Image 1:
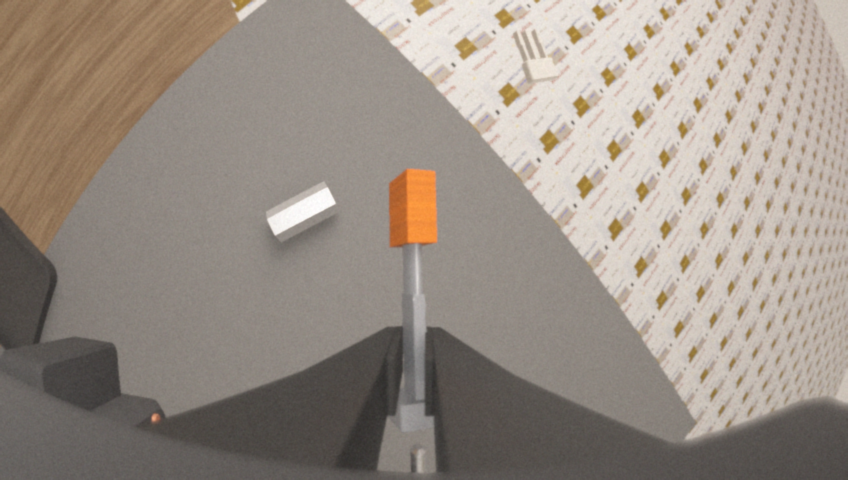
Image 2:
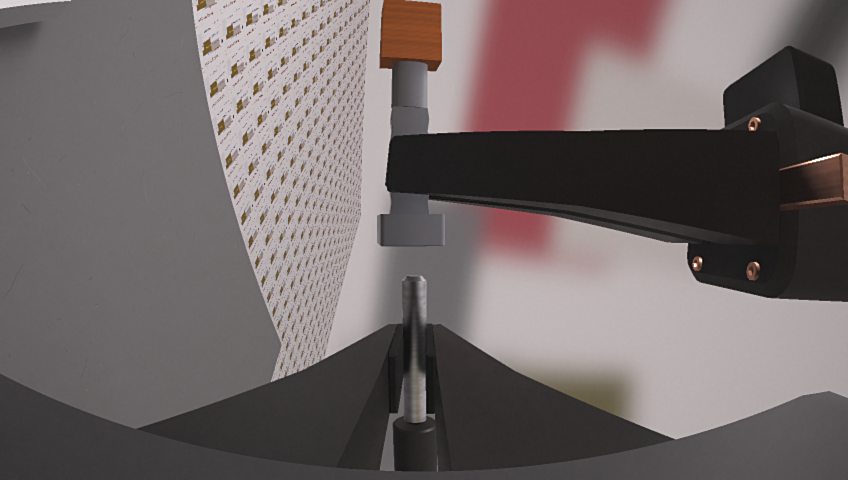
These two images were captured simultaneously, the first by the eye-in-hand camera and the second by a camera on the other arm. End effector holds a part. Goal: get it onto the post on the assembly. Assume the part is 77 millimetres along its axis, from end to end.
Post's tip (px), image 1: (417,446)
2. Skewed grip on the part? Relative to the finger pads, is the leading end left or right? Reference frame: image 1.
Right
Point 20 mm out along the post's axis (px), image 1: (416,389)
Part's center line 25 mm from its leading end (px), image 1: (414,344)
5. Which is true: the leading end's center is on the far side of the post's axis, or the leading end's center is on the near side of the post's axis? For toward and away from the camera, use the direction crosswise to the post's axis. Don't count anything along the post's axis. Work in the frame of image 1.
Far side
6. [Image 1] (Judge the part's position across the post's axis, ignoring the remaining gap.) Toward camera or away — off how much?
1 mm away from the camera.
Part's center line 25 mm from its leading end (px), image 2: (409,160)
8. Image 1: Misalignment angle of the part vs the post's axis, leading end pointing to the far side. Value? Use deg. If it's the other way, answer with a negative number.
0
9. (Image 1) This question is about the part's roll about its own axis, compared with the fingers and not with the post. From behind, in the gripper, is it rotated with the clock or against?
against
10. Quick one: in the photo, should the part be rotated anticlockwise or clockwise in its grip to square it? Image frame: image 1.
It should be rotated clockwise in its grip.
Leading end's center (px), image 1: (416,419)
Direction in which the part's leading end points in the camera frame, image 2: [0.00, 1.00, 0.04]
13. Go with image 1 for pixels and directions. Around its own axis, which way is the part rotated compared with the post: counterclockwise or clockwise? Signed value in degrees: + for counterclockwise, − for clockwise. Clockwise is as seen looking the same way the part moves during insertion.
11
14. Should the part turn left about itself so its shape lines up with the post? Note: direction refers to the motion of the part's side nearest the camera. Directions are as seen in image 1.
Yes
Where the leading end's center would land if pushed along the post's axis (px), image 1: (416,444)
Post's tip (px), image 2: (414,275)
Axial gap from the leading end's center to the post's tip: 9 mm
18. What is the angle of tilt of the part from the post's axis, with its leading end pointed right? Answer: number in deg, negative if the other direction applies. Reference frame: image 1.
0
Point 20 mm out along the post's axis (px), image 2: (414,207)
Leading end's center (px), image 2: (409,245)
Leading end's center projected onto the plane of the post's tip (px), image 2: (409,275)
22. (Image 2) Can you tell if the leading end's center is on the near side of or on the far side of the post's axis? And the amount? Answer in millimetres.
0 mm
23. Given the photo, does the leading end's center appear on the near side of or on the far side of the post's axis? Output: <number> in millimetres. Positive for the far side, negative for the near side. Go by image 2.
0
